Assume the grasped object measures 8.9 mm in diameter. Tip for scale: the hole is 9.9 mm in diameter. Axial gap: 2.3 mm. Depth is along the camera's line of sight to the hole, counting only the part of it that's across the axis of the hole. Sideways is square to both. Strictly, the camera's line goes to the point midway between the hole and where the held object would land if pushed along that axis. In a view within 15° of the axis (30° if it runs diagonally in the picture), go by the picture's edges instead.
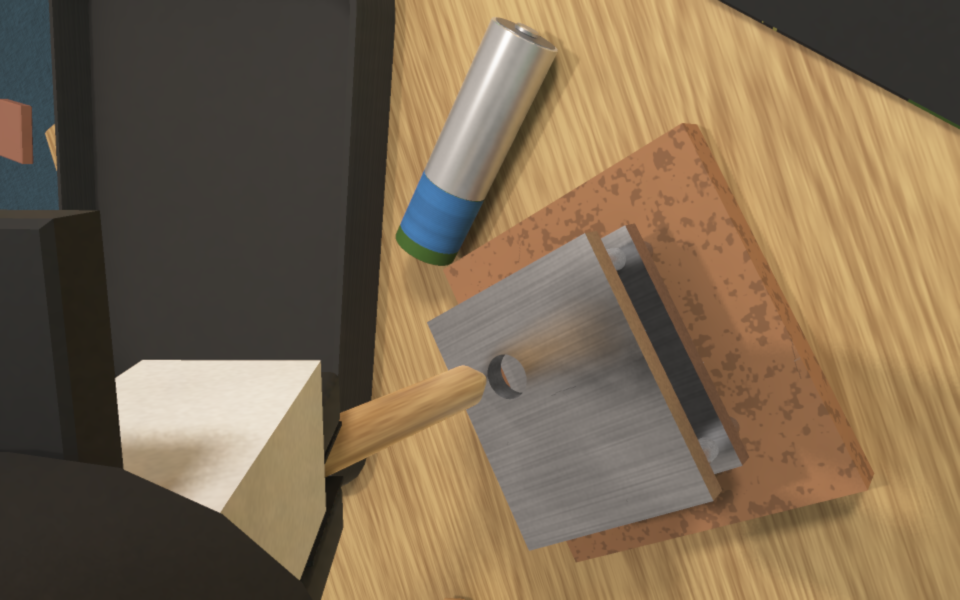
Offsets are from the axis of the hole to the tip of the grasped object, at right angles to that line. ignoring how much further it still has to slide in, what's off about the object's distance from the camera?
it's too far
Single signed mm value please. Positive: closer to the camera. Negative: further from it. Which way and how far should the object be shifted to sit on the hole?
5
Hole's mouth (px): x=506, y=376
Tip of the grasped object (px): x=480, y=379
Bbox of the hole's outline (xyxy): [487, 354, 526, 399]
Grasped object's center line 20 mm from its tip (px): x=422, y=405
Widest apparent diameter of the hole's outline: 46 px
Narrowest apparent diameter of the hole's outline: 37 px
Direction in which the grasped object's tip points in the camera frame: [0.56, -0.16, 0.81]
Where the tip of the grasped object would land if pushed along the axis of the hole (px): x=486, y=377
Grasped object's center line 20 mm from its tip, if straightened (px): x=422, y=405
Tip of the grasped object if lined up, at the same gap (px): x=500, y=379
